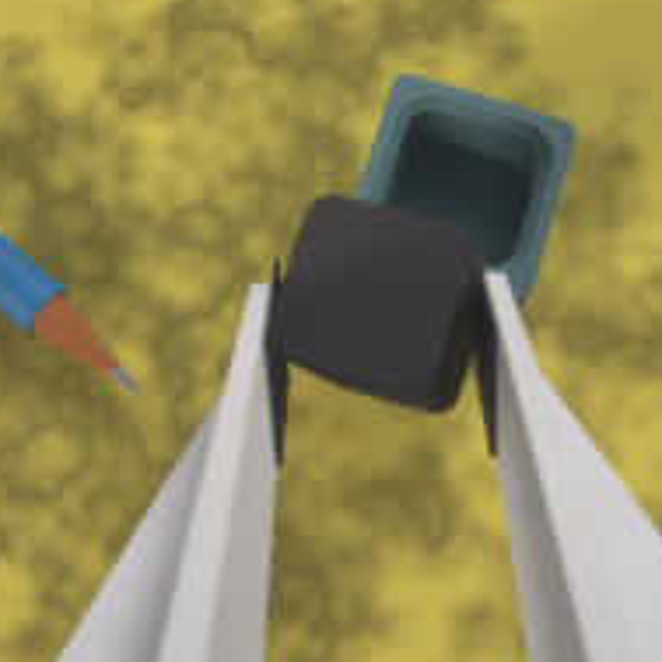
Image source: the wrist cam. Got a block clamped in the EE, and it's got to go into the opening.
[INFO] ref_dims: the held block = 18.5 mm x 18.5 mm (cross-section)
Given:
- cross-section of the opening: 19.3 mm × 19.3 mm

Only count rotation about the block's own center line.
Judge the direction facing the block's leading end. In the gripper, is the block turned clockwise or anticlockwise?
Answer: anticlockwise
